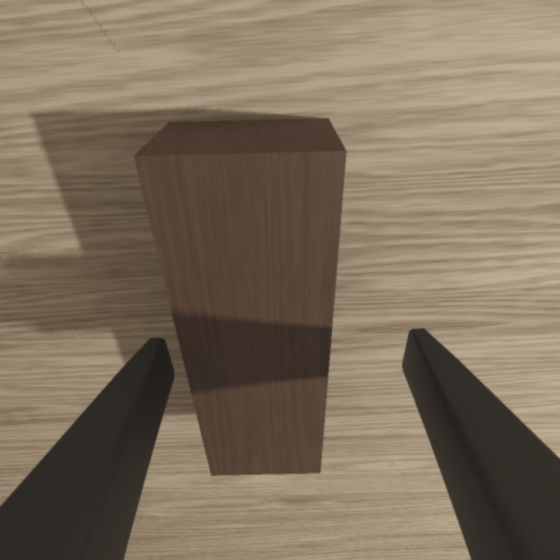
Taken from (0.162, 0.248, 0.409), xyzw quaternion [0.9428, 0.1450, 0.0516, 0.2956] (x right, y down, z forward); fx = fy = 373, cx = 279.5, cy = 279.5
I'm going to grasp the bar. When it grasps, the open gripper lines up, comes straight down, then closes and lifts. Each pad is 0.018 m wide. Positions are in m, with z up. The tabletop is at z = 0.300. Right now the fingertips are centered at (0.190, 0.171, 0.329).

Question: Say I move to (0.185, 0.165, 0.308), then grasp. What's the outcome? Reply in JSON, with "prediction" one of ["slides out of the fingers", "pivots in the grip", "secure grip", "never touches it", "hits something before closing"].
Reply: {"prediction": "secure grip"}

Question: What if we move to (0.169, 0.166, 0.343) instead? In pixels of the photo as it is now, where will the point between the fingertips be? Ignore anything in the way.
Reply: (208, 384)

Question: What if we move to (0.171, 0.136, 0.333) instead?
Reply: (202, 419)

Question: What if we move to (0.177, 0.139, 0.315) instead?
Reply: (225, 374)

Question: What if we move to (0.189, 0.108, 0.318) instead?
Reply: (237, 432)

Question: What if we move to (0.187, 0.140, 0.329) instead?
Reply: (250, 410)

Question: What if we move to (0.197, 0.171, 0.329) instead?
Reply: (308, 356)

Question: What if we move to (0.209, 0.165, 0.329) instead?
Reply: (339, 375)
